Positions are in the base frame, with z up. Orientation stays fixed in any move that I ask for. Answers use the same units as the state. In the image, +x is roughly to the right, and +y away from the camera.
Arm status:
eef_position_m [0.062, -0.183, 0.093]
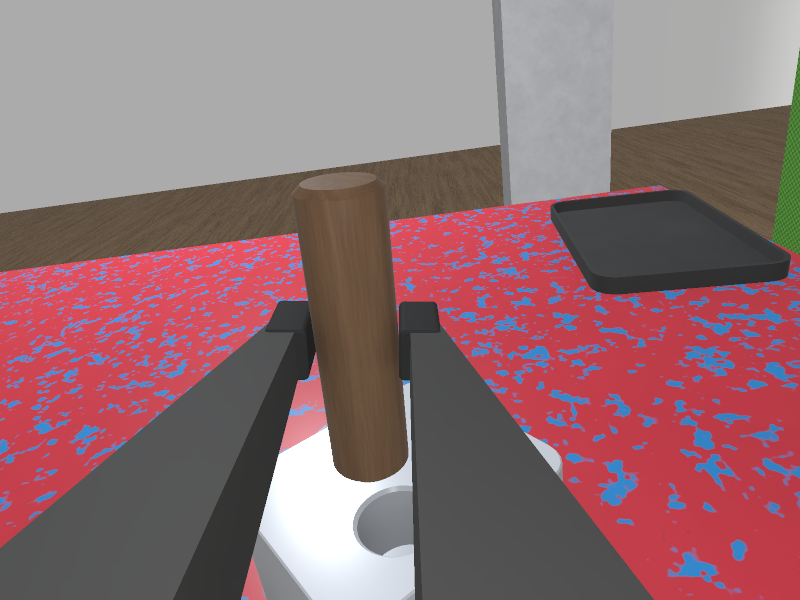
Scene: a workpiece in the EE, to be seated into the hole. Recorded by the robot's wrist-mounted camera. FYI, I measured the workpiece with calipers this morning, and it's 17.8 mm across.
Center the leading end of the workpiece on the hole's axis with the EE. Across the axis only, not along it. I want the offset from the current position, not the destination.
[0.004, -0.005, 0.000]
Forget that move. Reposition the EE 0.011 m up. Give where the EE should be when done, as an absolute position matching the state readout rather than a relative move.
[0.062, -0.183, 0.104]
